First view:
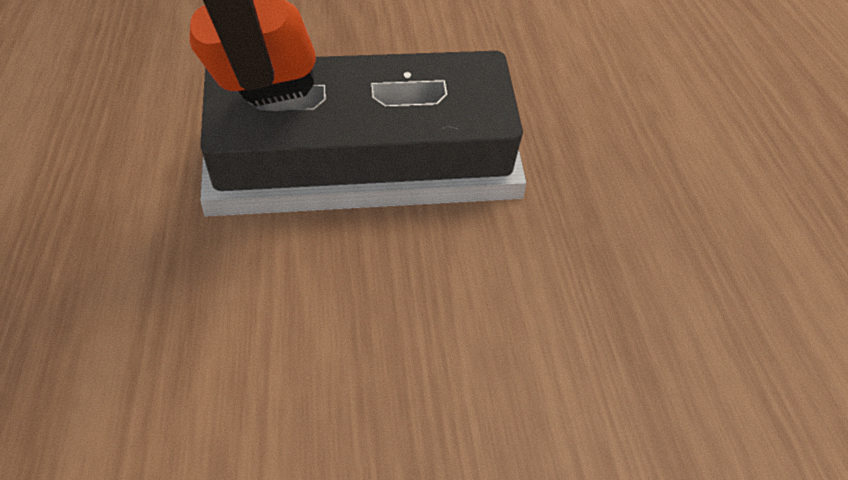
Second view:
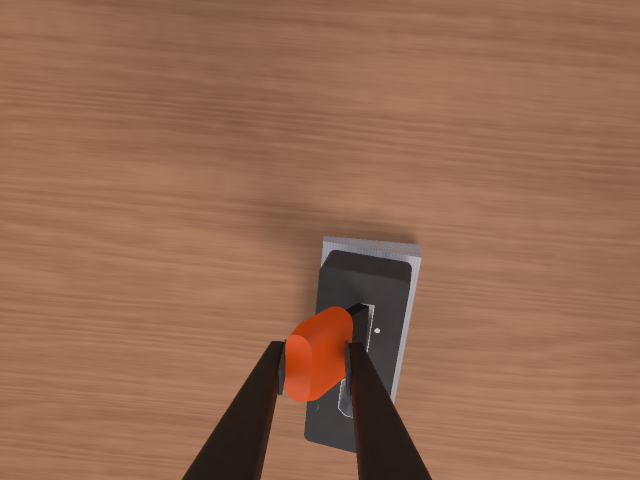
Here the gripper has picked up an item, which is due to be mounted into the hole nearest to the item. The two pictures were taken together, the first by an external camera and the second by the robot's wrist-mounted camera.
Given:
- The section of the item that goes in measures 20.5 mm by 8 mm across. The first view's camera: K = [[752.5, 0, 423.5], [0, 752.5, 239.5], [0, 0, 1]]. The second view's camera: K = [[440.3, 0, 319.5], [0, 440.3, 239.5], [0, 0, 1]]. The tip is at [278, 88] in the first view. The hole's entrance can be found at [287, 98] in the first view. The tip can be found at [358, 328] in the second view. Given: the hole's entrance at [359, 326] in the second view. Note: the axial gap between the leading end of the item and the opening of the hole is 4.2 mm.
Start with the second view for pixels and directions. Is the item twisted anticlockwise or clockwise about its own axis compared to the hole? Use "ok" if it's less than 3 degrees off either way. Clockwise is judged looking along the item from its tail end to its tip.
anticlockwise
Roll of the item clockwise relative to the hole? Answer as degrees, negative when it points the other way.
-6
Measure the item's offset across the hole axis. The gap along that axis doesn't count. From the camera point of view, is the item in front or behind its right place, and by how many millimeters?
In front, 2 mm
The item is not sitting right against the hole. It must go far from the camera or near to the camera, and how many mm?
Far from the camera, by 2 mm.
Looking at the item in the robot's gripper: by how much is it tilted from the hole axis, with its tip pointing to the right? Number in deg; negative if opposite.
+21
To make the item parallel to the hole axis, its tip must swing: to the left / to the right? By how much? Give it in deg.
left, 21 degrees
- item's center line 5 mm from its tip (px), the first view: [274, 81]
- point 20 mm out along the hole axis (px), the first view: [280, 46]
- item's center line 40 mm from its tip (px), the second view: [298, 367]
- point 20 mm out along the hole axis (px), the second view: [351, 355]
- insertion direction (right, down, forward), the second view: [0.23, -0.34, 0.91]
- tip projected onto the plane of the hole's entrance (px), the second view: [359, 322]
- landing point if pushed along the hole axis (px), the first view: [280, 99]
